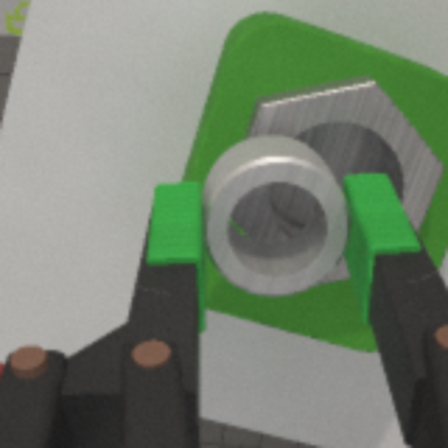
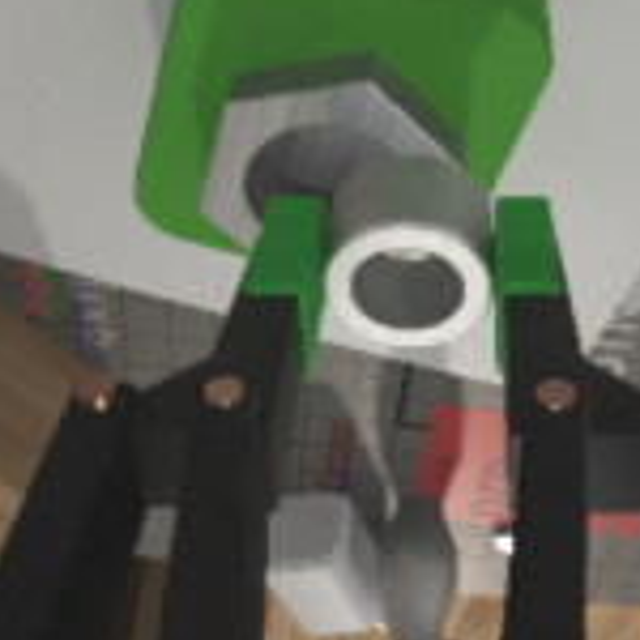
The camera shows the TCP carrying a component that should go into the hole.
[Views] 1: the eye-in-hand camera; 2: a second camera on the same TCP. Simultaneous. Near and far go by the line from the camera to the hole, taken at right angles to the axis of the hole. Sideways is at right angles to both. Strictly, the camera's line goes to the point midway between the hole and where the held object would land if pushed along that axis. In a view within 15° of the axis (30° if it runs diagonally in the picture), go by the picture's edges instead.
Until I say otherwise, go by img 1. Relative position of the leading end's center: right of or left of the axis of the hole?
Left
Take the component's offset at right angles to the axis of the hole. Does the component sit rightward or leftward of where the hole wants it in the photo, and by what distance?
Leftward, 12.5 mm
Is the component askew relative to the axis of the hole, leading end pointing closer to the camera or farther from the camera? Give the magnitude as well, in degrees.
0°
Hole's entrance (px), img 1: (336, 189)
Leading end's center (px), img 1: (270, 200)
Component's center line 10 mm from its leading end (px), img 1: (274, 219)
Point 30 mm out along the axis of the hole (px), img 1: (368, 246)
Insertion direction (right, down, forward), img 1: [0.05, -0.41, 0.91]
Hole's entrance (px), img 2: (327, 193)
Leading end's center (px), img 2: (412, 219)
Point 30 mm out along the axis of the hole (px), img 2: (306, 332)
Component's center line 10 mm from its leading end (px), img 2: (409, 264)
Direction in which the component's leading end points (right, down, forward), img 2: [0.00, -0.65, 0.76]
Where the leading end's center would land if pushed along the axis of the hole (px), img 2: (413, 194)
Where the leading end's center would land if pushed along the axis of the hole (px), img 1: (267, 191)
